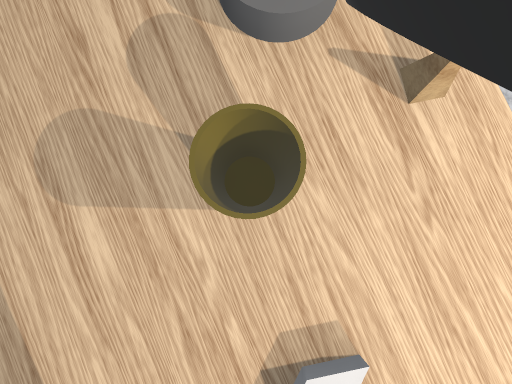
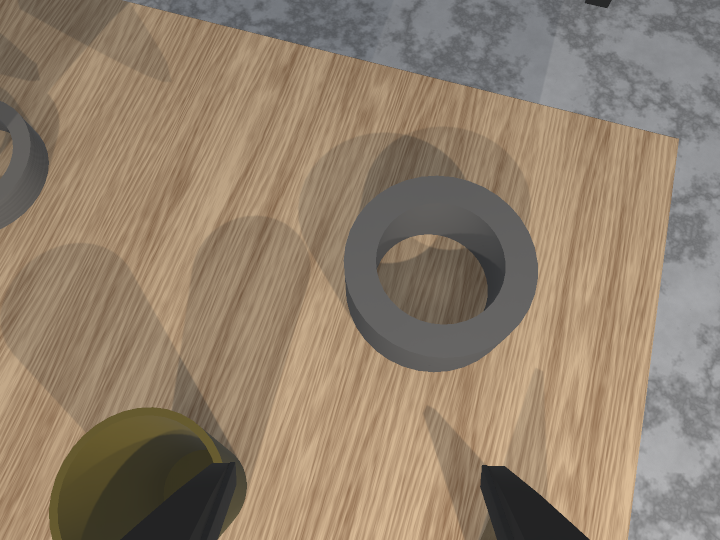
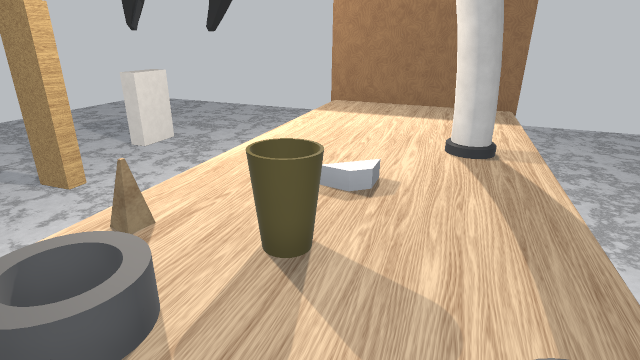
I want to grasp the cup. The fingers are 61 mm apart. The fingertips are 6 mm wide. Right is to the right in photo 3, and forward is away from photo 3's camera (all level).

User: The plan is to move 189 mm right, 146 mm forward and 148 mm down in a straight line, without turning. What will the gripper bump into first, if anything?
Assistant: Nothing
